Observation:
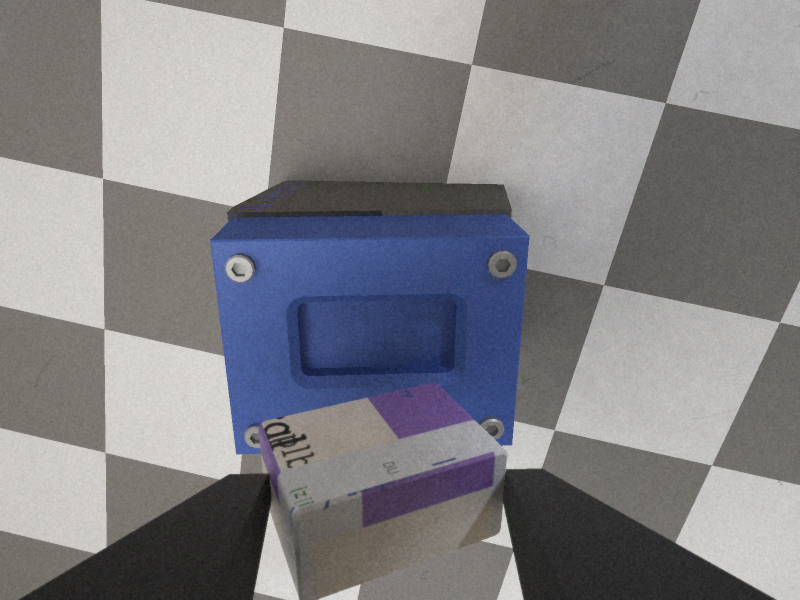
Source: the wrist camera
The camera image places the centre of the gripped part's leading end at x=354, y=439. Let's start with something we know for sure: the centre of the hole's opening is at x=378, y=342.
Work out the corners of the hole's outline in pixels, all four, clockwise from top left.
x=295, y=305, x=458, y=302, x=455, y=376, x=300, y=380

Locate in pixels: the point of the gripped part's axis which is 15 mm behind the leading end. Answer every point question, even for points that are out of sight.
x=388, y=492

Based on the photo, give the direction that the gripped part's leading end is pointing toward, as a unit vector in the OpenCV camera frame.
[-0.41, -0.33, 0.85]

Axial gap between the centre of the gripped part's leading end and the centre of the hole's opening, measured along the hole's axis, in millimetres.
25 mm

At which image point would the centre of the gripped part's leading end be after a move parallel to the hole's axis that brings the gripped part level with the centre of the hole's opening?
x=357, y=372

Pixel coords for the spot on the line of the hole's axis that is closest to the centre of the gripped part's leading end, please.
x=380, y=404

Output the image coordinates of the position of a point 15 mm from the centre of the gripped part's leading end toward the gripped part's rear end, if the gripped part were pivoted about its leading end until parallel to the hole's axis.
x=352, y=497

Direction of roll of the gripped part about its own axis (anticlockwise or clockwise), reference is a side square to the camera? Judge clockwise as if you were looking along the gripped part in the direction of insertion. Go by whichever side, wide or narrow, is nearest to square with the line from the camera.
clockwise

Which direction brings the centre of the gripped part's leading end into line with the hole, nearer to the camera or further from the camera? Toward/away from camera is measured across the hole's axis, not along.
nearer

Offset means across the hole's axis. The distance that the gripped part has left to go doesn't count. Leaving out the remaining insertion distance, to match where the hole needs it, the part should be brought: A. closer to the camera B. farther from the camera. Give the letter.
A

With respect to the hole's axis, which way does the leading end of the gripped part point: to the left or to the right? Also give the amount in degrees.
21.1 deg left

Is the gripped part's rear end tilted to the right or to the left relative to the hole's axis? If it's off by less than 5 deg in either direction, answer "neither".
right
